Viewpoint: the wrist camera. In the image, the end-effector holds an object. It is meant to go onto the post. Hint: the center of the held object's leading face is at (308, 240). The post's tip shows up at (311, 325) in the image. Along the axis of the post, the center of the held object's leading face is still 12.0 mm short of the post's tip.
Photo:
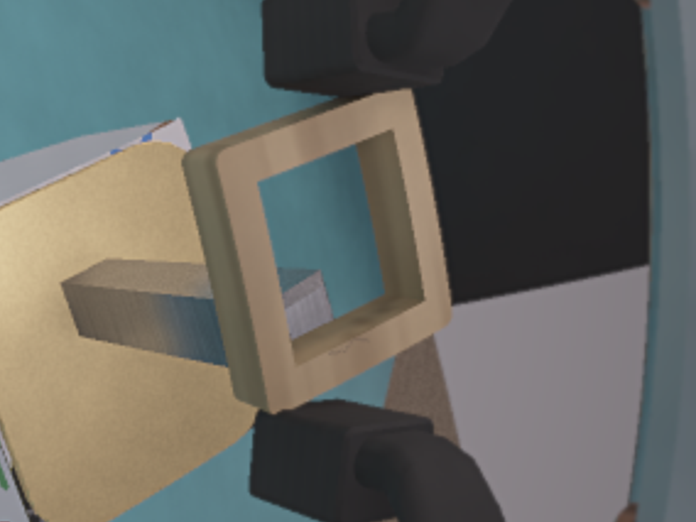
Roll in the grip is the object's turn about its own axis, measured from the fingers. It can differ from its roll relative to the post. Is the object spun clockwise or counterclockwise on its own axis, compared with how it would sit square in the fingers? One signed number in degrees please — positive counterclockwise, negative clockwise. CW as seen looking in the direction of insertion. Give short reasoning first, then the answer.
Across its leading end, its midline runs from (280, 117) to (330, 357)
Square in the fingers, that would run from (313, 113) to (298, 366)
So it's rolled about 20° counterclockwise
Answer: 20
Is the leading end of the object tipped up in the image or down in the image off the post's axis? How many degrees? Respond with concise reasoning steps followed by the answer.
Leading end at (308, 240)
10 mm back along its center line: (367, 247)
If it were straight, that would be at (372, 241)
The difference has a component of 6.4 px down in the image
At about 9.98 px/mm, that's 6.4 / 9.98 = 0.6 mm
Its back end leans asin(0.6 / 10) = 3° that way, so its leading end points up in the image
Answer: Up, 3 deg
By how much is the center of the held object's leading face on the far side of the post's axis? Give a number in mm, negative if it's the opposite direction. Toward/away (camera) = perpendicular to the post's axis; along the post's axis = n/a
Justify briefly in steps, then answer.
Leading end at (308, 240), post at (311, 325)
Gap along the axis ≈ 12.0 mm
Pushed straight on, it lands at (242, 239)
Its miss has a component of 75.3 px closer to the camera
Scale that way ≈ 5.98 px/mm
Offset = 75.3 / 5.98 = 12.6 mm
Answer: -12.6
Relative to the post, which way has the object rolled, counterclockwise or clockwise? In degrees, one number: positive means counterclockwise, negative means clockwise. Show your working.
Across its leading end, its midline runs from (280, 117) to (330, 357)
Matched to the post, that would run from (272, 120) to (337, 353)
So it's rolled about 5° clockwise
Answer: -5
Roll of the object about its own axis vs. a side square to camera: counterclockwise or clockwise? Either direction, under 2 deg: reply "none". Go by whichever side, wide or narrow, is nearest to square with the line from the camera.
Counterclockwise
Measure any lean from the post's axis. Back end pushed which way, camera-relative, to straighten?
Away from the camera.
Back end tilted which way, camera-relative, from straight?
Toward the camera.
